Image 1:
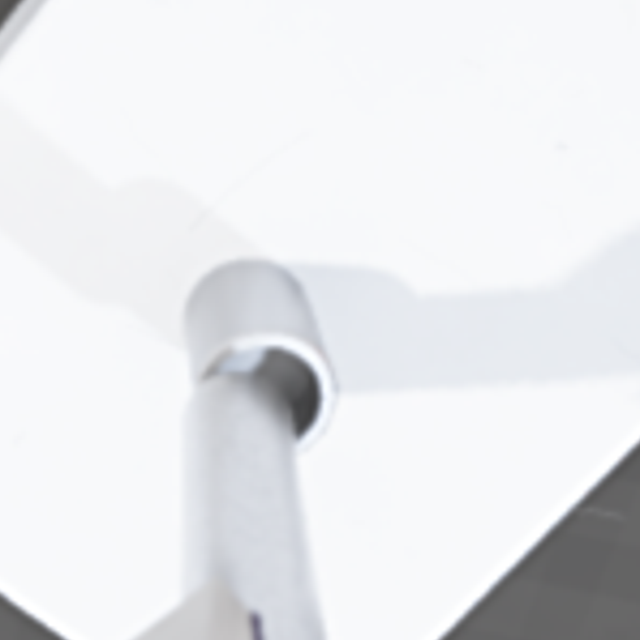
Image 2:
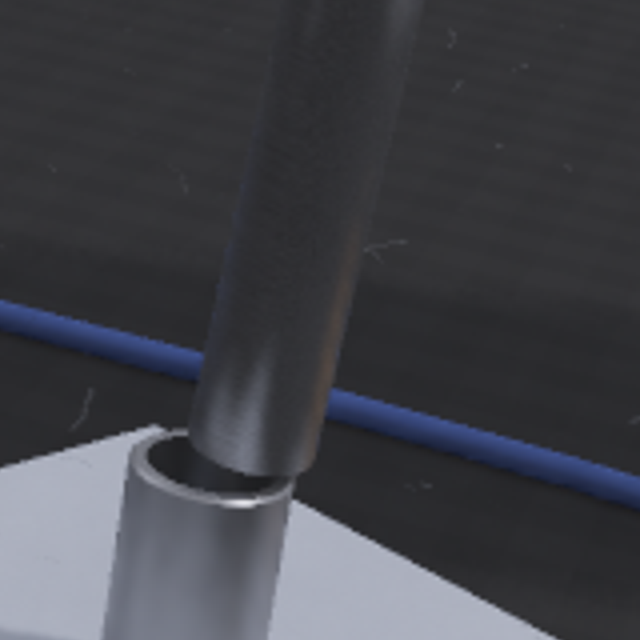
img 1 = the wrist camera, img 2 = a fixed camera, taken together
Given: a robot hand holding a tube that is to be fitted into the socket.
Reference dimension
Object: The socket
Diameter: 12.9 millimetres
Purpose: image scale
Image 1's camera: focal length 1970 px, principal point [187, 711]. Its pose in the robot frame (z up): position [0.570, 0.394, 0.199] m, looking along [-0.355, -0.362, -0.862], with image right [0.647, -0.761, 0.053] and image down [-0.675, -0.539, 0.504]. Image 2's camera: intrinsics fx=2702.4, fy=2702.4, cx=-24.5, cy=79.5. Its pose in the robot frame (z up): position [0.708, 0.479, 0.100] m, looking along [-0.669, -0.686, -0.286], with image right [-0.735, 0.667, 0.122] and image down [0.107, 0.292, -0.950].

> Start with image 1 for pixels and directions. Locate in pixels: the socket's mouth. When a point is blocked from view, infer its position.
[265, 399]

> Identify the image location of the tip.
[236, 425]

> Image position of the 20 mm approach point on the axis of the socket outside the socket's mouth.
[282, 470]

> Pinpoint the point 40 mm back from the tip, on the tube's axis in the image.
[246, 557]

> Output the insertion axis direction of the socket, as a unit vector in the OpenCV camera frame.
[-0.05, -0.50, 0.86]

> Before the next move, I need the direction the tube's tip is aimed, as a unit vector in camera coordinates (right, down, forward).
[0.00, -0.44, 0.90]

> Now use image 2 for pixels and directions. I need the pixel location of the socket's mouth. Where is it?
[212, 464]

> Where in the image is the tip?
[251, 442]

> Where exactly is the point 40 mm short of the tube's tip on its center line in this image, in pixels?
[337, 62]

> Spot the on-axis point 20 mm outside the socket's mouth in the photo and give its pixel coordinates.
[243, 271]

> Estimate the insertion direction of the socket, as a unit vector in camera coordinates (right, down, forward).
[-0.12, 0.95, 0.29]

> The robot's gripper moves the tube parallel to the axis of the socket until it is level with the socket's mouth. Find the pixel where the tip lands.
[248, 460]

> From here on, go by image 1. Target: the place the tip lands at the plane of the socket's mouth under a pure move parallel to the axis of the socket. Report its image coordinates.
[235, 419]

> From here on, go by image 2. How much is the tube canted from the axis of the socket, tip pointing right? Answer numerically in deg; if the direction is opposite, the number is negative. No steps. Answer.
-3.0

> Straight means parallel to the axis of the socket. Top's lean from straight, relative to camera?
4.2° toward the camera.

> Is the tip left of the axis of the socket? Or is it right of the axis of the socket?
Right

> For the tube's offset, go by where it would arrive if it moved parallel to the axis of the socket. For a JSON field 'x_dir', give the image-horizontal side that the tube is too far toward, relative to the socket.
right

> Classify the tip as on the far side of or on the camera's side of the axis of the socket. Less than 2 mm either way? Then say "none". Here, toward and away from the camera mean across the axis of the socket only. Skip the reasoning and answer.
Far side

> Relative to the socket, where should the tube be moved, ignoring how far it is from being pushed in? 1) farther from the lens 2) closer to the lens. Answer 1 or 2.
2

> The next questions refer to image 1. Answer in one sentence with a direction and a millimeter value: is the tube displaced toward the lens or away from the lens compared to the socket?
It is displaced 2 mm away from the lens.

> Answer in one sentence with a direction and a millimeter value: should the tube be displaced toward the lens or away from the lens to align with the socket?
It should be displaced 2 mm toward the lens.
